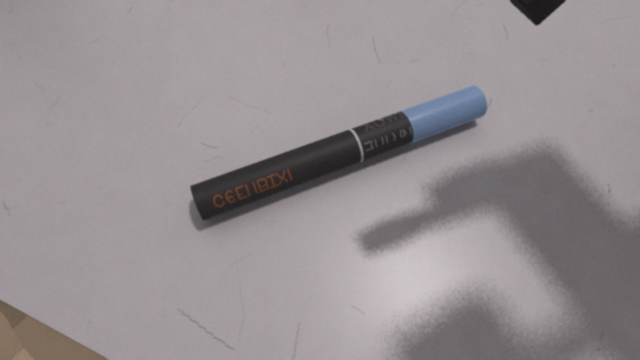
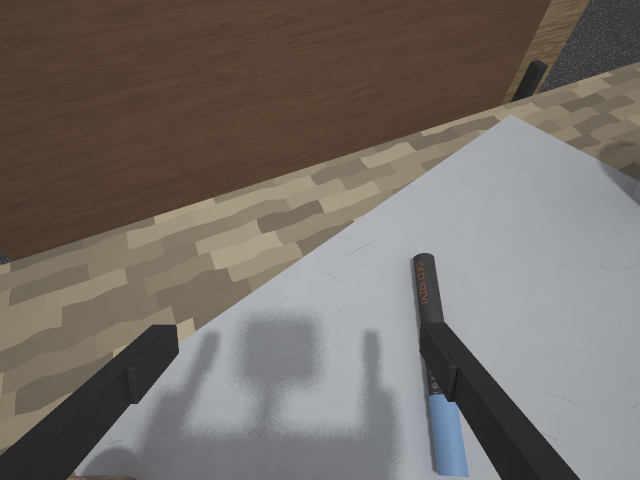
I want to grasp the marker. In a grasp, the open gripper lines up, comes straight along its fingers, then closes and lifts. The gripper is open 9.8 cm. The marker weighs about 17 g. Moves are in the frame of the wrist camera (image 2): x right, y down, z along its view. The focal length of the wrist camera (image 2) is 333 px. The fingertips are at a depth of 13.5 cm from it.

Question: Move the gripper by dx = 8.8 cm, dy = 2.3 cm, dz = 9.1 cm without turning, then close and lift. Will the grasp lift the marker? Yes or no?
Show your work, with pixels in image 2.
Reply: Open fingertips: (364, 332) and (509, 331)
Their height above the table: 1.1 cm
Way in: clear.
The fingers overlap it by 1.4 cm from their tips.
Width at the pads: 1.5 cm
Once gripped, the pads press on it about 5° from head-on.
Weight: about 17 g
Center of mass: (435, 348)
The pads can hold that.
Answer: Yes
